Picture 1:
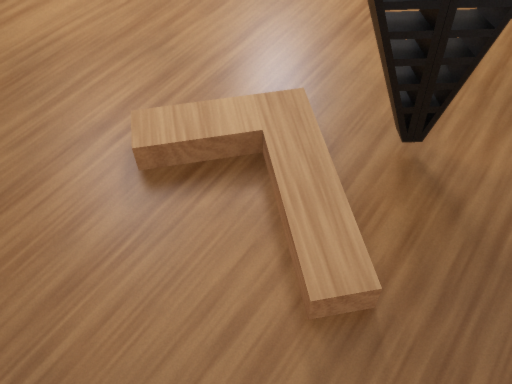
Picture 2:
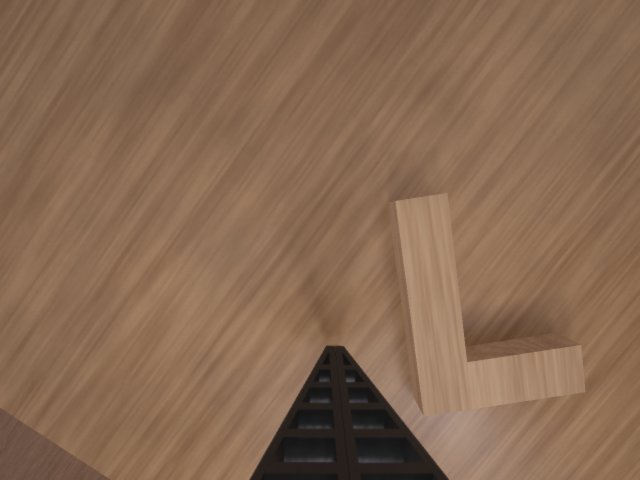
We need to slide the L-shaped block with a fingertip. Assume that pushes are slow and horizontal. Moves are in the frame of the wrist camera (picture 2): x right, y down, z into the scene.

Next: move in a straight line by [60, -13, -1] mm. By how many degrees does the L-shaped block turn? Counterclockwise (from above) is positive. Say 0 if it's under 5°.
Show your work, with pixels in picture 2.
The push goes from [334, 355] to [441, 333].
In picture 2, it goes mostly right.
The center of mass is at [459, 326].
The push's line passes through the center of mass.
Pushing right, through the center of mass, slides it with almost no turn.
Answer: 0

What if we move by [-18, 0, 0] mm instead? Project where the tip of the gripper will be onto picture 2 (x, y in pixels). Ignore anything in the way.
[302, 355]

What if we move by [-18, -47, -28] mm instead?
[299, 280]

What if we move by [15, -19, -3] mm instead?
[361, 323]
